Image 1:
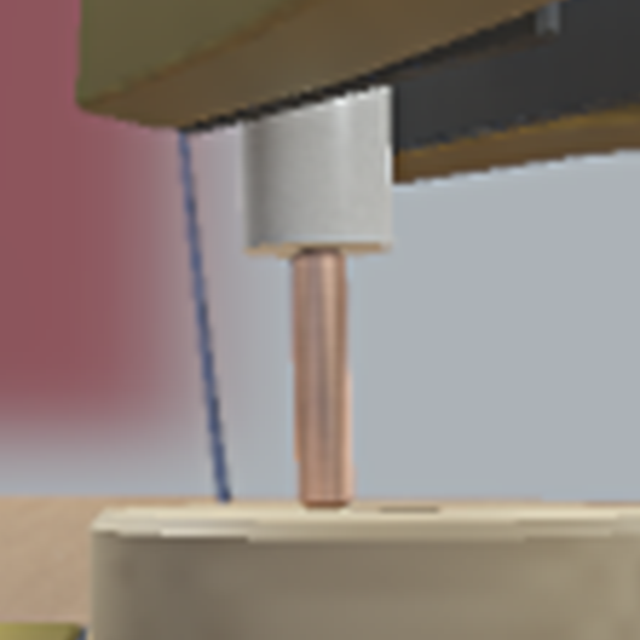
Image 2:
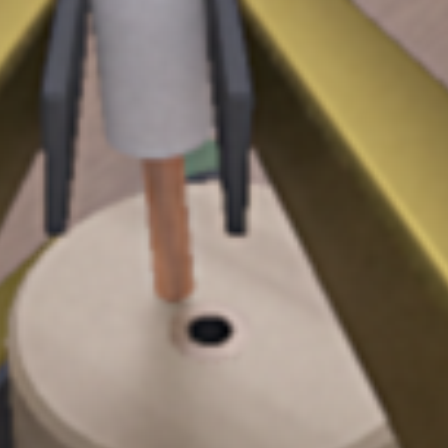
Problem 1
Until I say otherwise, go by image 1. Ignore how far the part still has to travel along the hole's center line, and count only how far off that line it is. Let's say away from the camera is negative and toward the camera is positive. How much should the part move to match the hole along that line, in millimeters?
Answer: +2 mm

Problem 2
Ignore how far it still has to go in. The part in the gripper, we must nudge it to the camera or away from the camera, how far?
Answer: To the camera, 2 mm.

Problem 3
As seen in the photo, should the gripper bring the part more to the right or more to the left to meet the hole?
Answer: It should bring it more to the right.

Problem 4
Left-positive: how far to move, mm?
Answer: -6 mm

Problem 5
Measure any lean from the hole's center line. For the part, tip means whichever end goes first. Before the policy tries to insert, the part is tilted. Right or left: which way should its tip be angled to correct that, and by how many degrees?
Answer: Left, 2 degrees

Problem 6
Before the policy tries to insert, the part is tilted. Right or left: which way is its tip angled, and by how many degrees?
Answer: Right, 2 degrees

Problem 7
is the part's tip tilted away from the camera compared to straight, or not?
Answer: yes

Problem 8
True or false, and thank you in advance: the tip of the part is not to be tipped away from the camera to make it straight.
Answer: True

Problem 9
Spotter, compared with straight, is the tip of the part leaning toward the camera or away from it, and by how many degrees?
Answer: Away from the camera, 2°
